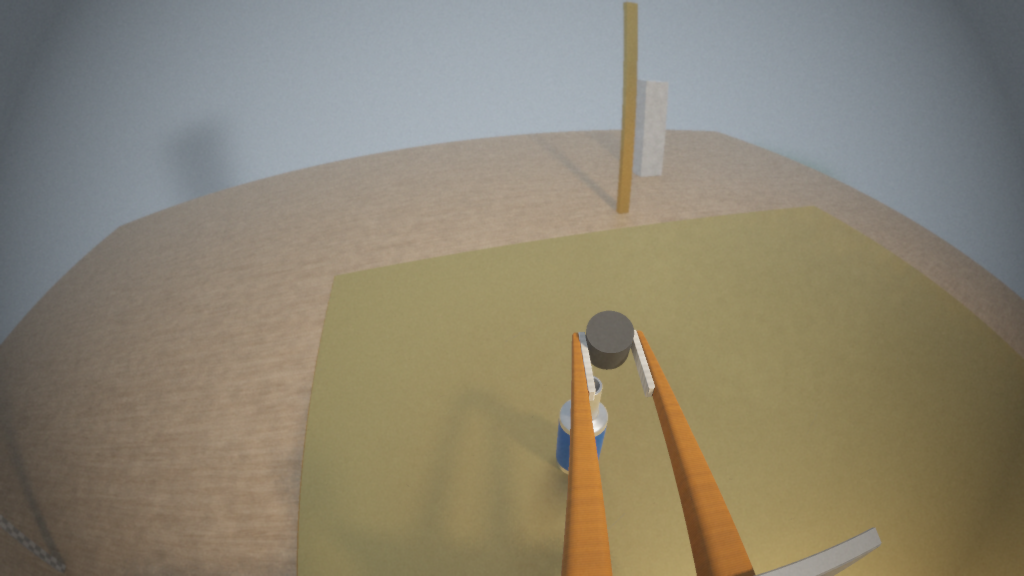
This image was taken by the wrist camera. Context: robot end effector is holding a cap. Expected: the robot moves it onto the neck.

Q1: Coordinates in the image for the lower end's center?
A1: (606, 349)

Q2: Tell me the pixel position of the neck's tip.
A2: (588, 385)

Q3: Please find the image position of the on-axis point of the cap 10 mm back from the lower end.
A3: (609, 337)

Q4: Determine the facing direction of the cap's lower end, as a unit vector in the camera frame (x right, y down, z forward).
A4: [0.12, 0.59, 0.80]

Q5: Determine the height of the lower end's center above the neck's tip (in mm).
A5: 24.5

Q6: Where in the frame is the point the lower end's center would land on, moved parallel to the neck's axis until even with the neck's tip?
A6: (599, 391)

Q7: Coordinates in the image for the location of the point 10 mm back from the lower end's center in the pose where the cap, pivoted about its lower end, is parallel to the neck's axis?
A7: (609, 329)

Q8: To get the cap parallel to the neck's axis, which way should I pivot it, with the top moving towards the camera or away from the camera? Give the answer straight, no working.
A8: away

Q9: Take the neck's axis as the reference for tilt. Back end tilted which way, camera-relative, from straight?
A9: Toward the camera.

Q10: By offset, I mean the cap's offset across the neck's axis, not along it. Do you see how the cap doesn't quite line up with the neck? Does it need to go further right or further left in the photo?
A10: It needs to go further left.

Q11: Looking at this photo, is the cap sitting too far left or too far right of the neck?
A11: It's sitting too far right.

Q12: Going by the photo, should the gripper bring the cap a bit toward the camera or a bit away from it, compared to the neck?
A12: A bit away from the camera, 2.7 mm.

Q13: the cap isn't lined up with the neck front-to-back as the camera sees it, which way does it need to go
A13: back, away from the camera

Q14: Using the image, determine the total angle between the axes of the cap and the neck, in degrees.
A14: 21
